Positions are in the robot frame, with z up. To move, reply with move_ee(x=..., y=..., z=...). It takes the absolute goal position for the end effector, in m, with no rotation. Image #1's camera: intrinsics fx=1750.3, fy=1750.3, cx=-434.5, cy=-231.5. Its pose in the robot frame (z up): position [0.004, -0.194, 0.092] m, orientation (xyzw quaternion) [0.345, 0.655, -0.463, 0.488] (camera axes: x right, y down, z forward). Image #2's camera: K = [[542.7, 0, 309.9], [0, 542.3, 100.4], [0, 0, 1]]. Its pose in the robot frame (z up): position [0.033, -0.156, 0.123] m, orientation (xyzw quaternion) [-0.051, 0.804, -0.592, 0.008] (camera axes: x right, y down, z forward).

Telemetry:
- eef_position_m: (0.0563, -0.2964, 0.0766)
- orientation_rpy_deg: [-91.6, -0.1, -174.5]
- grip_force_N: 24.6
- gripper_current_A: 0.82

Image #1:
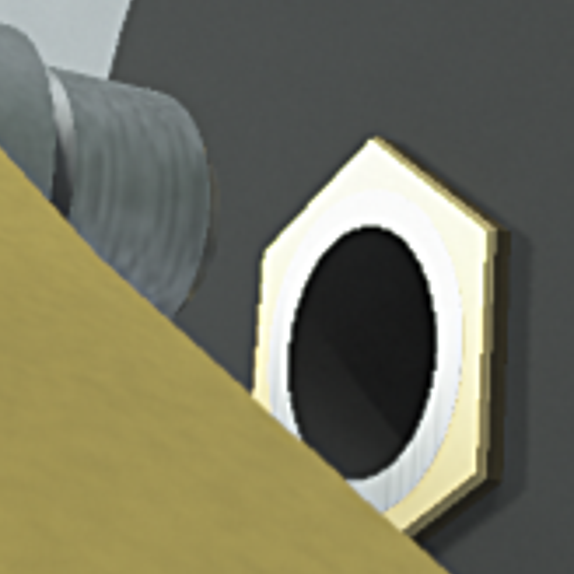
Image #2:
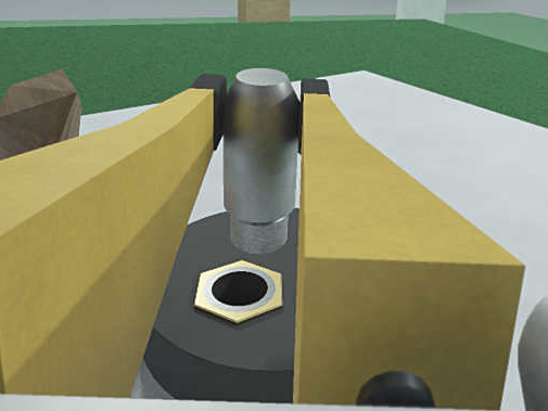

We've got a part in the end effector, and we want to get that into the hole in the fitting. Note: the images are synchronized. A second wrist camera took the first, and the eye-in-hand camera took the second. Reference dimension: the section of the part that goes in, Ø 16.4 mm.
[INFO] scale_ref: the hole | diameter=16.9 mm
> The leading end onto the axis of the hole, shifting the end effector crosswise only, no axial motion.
move_ee(x=0.0617, y=-0.2962, z=0.0766)
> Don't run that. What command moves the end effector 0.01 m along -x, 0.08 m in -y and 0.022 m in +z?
move_ee(x=0.0463, y=-0.3764, z=0.0986)
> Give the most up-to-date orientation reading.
[-91.6, -0.1, -174.5]
